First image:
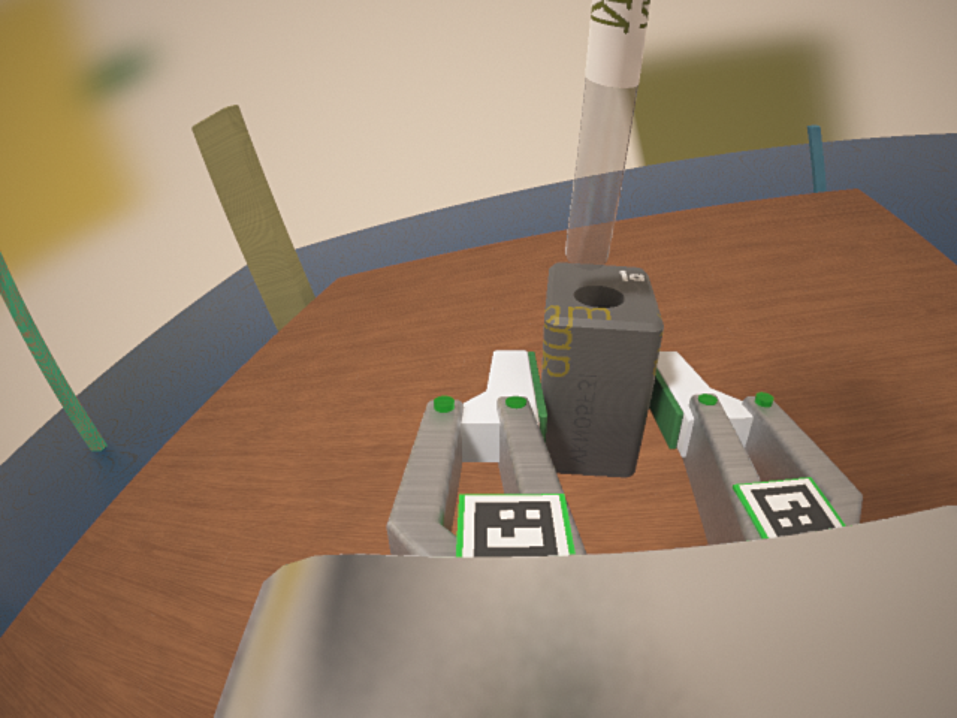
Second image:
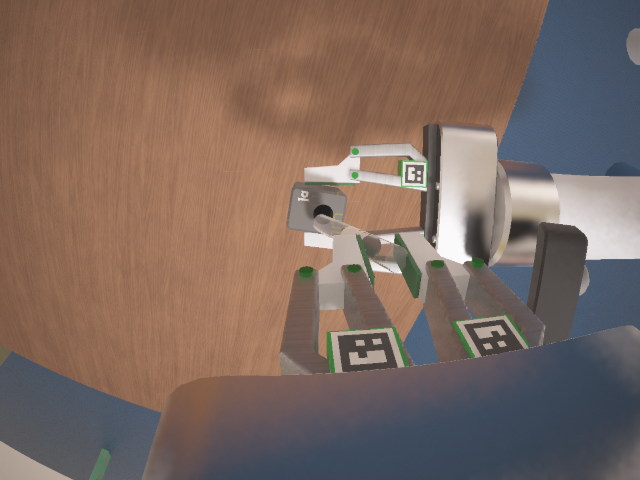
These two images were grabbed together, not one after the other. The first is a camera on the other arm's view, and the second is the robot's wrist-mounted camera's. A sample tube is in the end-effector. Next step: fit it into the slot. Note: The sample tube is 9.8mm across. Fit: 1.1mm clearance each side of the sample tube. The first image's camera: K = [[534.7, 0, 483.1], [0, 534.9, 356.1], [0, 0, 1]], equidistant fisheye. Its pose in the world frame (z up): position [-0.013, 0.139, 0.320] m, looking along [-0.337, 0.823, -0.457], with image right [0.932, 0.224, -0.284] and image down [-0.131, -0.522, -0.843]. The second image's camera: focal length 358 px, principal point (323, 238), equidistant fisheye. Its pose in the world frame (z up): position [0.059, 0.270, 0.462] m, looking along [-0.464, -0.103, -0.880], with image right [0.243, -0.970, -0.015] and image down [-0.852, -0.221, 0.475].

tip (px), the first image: (586, 257)
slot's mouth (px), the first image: (599, 296)
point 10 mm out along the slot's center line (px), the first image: (602, 255)
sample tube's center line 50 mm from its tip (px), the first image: (616, 38)
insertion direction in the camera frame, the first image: [0.02, 0.85, 0.53]
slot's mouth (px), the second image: (323, 214)
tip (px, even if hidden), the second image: (320, 222)
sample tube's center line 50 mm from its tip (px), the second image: (357, 240)
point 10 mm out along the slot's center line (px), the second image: (324, 217)
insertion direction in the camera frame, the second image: [-0.05, -0.22, 0.97]
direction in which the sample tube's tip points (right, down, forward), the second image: [-0.33, -0.19, 0.92]
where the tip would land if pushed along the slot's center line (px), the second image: (319, 220)
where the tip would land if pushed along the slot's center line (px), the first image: (583, 292)
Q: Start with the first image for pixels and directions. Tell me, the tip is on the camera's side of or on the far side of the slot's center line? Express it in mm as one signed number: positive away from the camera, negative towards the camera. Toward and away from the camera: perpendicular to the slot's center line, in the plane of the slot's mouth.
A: +1.2
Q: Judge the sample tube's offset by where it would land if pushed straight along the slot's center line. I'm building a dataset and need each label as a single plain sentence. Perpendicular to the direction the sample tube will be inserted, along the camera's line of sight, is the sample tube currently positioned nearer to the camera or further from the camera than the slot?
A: It is positioned further from the camera.
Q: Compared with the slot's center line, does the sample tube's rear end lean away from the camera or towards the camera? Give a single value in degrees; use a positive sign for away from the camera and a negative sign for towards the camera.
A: -16
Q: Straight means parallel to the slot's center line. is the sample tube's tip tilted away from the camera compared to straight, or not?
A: yes
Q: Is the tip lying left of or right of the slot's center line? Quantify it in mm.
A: left, 3.7 mm
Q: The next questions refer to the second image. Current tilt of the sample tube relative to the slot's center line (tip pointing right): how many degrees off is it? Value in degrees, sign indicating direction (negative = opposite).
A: -16
